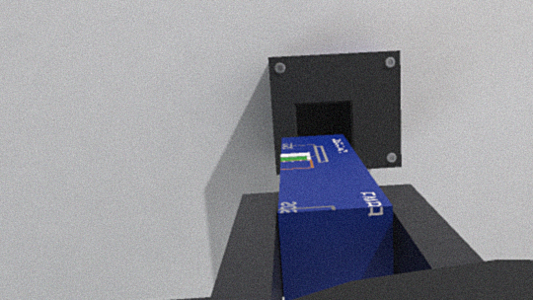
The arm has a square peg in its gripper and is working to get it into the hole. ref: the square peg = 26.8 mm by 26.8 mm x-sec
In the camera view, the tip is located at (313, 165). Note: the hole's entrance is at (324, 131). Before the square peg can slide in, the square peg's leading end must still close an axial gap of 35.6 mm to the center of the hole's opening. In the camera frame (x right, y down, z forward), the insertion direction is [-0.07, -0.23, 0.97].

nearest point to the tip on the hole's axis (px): (331, 140)
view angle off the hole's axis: 8 deg
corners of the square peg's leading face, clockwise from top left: (281, 137), (342, 134), (344, 192), (285, 196)

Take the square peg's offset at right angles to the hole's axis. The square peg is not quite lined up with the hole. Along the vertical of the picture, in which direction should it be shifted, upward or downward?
Upward

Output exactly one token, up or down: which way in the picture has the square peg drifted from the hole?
down

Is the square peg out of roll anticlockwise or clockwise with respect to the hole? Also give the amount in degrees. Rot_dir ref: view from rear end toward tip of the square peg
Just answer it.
0 deg

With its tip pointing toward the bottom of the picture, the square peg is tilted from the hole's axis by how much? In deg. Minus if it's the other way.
-2

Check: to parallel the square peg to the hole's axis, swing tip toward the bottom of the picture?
yes
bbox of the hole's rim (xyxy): [295, 102, 352, 160]
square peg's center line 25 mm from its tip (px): (317, 179)
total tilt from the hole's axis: 2 deg
